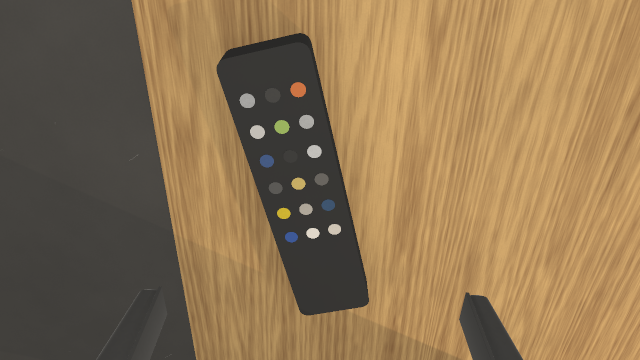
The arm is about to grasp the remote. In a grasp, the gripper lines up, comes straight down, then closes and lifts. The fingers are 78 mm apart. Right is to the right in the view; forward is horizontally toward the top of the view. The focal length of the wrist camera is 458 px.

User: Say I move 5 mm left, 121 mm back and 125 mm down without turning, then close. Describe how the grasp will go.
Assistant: It slips out as the fingers close.
